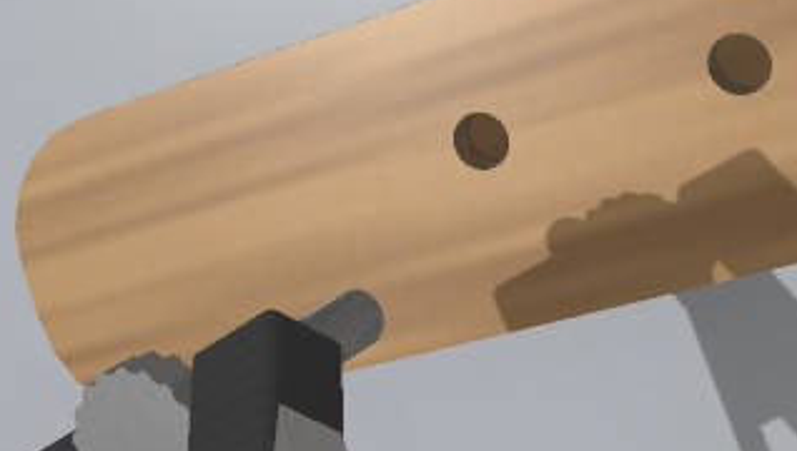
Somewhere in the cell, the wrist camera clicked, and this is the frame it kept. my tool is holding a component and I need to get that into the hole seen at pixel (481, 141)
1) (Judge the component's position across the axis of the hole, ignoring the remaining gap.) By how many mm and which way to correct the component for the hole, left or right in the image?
2.0 mm right

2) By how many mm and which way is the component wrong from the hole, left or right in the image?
2.0 mm left

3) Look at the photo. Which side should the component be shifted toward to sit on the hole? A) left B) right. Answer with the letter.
B

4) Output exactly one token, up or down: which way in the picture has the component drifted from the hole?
down

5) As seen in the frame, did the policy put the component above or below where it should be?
Below

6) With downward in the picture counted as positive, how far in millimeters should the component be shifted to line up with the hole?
-9.6 mm

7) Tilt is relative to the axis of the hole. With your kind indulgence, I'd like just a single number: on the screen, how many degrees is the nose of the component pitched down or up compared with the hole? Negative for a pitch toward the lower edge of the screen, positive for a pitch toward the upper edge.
+2°

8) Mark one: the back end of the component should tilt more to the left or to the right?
right

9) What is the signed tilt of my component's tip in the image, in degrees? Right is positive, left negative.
9°
